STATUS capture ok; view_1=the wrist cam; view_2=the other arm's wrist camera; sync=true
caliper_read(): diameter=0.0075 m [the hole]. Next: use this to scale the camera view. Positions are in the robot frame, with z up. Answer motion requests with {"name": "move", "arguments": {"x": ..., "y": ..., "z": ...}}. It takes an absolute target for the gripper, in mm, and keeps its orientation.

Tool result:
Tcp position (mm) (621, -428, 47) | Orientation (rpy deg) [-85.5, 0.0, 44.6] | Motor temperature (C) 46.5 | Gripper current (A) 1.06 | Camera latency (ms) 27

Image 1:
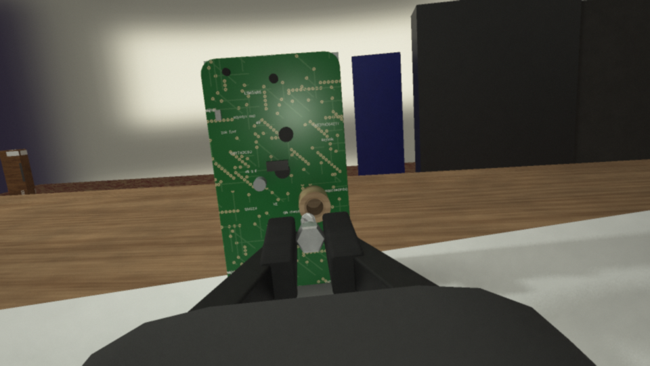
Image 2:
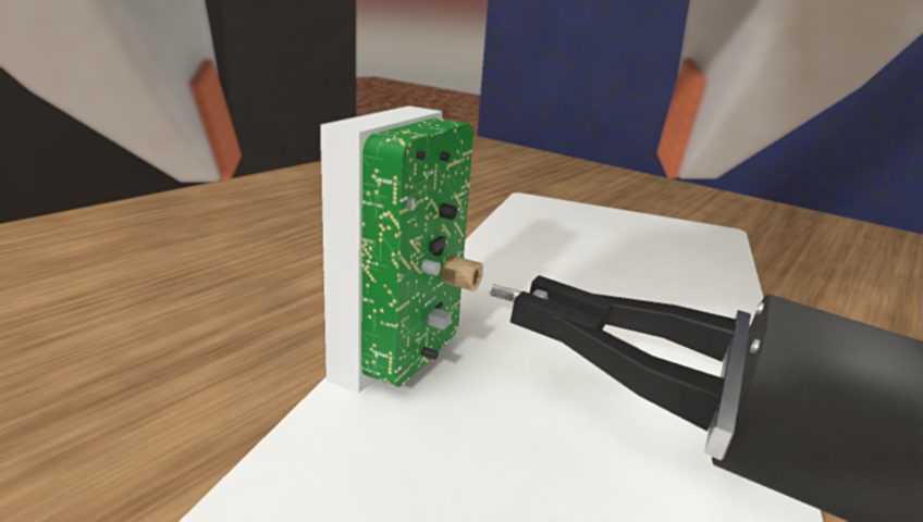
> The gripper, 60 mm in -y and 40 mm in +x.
{"name": "move", "arguments": {"x": 661, "y": -488, "z": 47}}
